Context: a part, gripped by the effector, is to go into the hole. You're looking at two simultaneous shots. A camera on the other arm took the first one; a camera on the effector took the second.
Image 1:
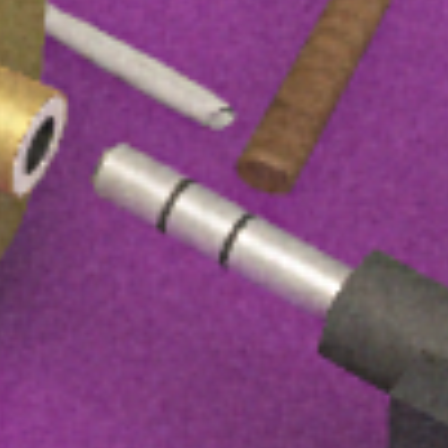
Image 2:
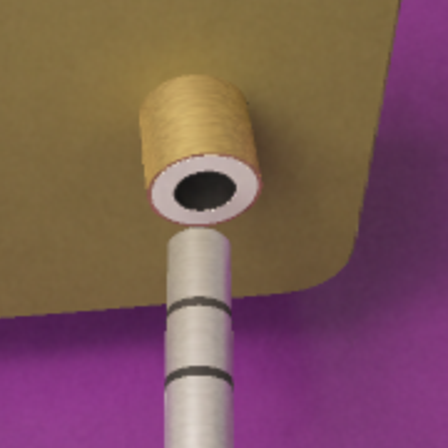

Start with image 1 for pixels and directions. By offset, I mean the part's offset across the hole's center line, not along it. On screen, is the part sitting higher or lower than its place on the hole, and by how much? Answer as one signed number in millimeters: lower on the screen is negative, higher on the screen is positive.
+1 mm
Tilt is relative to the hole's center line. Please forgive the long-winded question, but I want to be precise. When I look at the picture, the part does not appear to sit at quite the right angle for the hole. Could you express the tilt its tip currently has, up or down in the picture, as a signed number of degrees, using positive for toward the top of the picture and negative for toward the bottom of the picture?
+5°
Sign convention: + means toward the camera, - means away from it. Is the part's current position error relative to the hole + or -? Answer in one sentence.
The error is +.
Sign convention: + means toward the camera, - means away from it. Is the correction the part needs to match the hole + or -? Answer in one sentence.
The correction is -.
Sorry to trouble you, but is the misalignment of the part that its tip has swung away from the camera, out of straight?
Yes
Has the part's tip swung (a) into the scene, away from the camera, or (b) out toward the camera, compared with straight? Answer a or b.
a
